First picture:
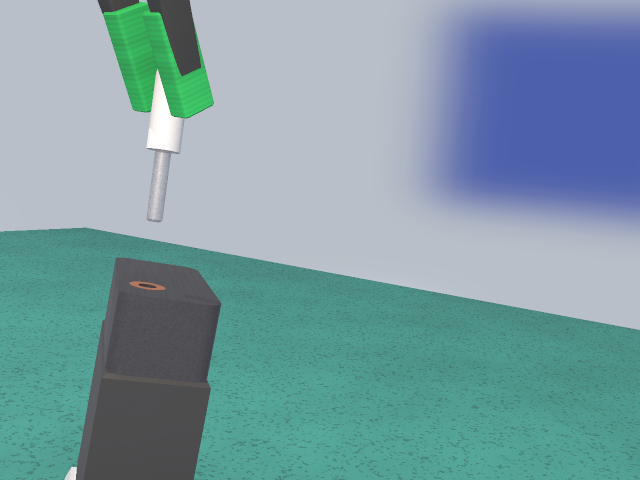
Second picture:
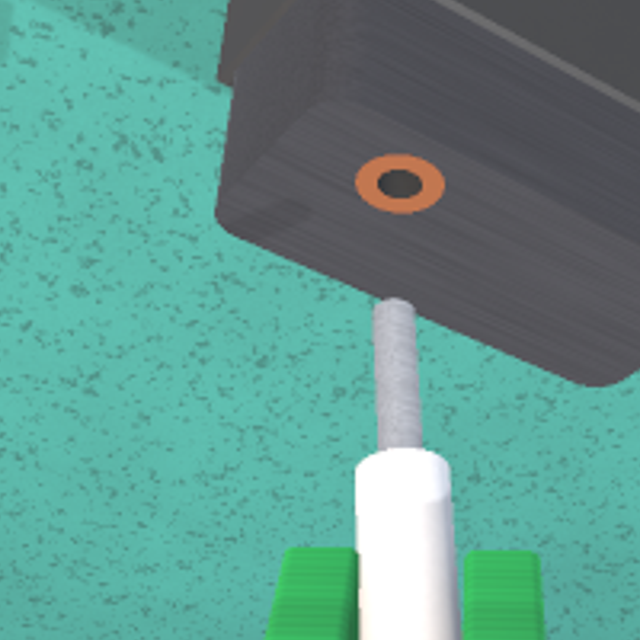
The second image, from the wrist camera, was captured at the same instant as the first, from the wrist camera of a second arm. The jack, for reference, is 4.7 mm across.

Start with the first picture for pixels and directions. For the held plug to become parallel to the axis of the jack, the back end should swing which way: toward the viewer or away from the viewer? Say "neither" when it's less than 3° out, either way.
toward

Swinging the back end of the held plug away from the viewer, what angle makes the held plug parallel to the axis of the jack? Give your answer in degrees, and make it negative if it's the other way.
-4.5

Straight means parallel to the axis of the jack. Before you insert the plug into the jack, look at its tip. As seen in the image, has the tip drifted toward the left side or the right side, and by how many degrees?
The right side, 2.7 degrees

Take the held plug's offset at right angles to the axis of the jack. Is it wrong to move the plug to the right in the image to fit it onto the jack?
No

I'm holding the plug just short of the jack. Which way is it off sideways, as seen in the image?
Left.

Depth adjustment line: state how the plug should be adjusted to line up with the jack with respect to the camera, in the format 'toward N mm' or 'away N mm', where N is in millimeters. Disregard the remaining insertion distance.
away 1 mm

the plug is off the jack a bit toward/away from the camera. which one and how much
toward, 1 mm

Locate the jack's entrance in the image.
(147, 285)

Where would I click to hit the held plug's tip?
(154, 221)

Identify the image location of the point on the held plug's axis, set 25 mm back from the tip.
(166, 123)

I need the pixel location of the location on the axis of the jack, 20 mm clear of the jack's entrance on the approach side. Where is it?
(161, 209)

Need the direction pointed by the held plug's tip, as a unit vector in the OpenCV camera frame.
[-0.13, 0.99, 0.01]

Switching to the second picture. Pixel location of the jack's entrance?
(400, 184)

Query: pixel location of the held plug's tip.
(392, 306)

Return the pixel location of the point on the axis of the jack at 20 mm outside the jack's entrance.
(390, 344)

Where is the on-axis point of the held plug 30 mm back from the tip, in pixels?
(408, 597)

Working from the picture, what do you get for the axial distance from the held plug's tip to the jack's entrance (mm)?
17 mm

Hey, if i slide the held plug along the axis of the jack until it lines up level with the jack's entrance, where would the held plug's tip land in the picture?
(400, 174)

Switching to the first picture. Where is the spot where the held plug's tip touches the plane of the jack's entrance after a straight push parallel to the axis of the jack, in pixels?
(142, 285)

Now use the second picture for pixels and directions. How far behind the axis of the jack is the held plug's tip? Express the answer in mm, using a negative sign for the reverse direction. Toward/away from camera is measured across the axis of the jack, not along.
-1

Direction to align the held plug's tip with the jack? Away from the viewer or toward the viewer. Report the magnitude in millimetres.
away, 1 mm
